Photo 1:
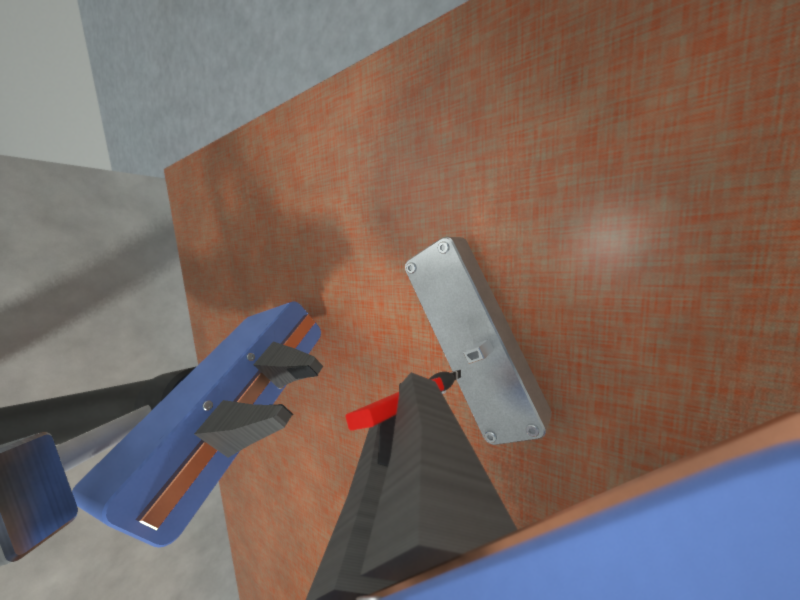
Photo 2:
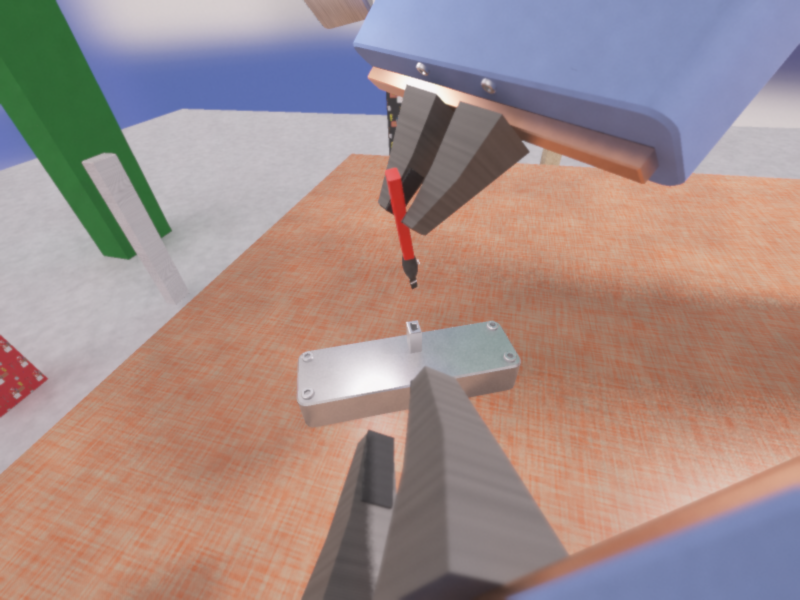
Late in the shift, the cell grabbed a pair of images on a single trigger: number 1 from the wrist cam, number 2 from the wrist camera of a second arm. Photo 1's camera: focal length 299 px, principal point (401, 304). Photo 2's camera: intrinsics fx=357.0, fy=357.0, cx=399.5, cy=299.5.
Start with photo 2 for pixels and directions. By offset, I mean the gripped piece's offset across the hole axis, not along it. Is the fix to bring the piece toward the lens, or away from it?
Toward the lens, 2 mm.

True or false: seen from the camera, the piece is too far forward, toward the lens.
False

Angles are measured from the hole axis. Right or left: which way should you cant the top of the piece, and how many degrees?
Right, 8 degrees

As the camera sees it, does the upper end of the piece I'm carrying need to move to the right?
Yes

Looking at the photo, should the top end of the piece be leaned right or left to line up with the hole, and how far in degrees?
Right, 8°

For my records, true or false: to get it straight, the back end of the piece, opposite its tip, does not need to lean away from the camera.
False
